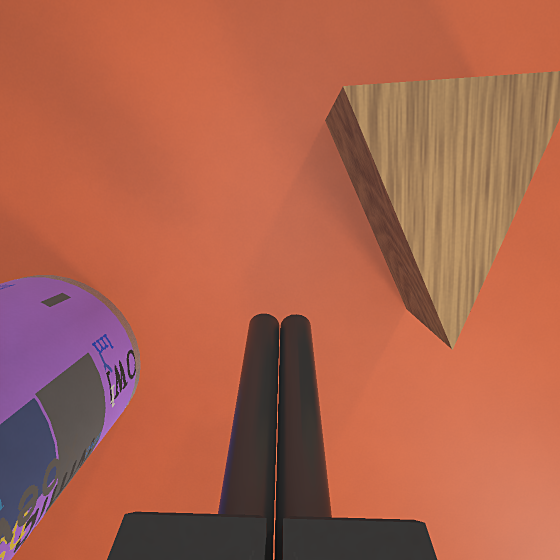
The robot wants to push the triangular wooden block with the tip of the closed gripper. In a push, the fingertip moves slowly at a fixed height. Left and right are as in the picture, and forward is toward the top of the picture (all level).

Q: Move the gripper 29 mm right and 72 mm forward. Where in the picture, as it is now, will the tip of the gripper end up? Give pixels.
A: [394, 79]

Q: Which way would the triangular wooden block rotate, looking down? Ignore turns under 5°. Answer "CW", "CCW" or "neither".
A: CW
